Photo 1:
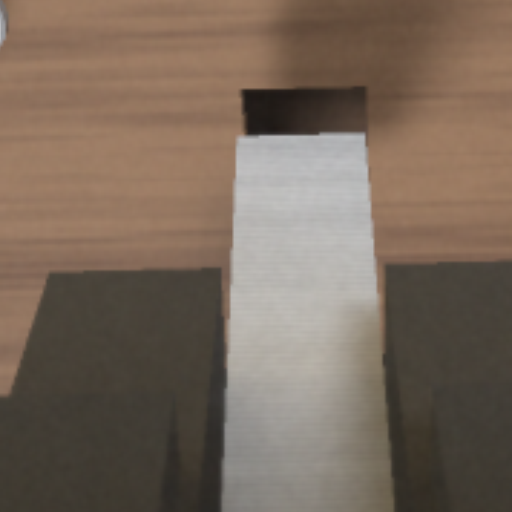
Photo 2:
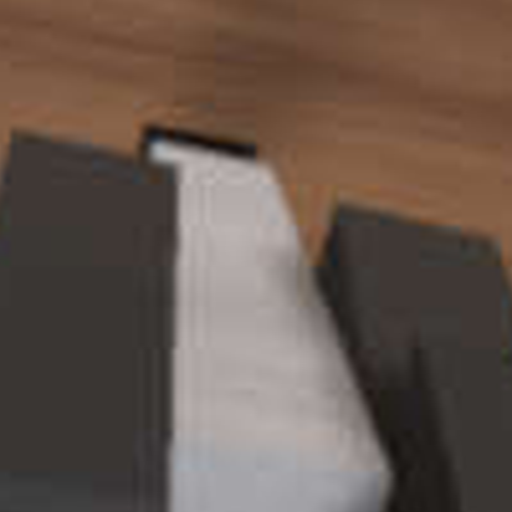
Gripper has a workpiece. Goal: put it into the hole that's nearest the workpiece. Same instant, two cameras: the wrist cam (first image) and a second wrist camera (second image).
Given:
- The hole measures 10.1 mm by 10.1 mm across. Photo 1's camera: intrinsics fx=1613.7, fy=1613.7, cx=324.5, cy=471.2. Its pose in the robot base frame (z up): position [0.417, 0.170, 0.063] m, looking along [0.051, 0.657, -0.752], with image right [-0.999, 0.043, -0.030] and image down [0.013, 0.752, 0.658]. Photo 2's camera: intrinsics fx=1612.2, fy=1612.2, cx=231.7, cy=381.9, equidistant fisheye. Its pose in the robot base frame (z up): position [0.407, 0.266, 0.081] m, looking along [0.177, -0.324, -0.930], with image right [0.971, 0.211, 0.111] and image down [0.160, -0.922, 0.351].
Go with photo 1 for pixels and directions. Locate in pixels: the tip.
(302, 190)

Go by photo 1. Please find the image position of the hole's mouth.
(306, 144)

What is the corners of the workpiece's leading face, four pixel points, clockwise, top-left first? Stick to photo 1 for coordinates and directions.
(236, 136), (365, 133), (364, 241), (243, 244)

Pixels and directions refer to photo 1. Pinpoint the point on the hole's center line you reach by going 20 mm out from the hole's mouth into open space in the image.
(295, 284)

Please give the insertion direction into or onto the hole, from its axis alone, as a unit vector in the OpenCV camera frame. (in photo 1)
[0.03, -0.66, 0.75]

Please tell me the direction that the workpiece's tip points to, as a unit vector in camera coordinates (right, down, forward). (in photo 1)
[-0.02, -0.66, 0.75]

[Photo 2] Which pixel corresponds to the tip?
(197, 211)

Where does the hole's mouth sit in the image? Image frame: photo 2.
(189, 189)

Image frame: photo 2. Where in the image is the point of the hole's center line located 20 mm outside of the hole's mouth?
(213, 254)

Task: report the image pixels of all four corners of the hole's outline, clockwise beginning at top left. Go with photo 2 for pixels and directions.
(143, 122), (259, 144), (234, 255), (120, 235)

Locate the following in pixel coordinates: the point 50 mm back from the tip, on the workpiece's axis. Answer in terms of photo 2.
(237, 443)

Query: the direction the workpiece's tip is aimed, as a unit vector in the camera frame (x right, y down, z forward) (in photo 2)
[-0.06, -0.34, 0.94]

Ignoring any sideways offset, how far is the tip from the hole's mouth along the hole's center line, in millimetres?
7 mm

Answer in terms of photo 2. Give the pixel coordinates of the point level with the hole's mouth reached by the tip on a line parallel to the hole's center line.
(189, 190)

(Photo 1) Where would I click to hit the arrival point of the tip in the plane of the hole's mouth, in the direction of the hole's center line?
(306, 143)

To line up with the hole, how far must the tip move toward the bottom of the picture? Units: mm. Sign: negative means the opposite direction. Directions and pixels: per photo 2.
0

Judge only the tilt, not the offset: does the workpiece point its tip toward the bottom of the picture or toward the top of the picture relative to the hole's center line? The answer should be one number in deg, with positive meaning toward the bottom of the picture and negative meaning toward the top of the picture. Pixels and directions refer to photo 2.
+1

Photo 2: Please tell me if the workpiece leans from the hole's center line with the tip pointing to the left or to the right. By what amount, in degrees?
right, 3°

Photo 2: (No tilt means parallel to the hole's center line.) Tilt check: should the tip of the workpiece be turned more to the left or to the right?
left
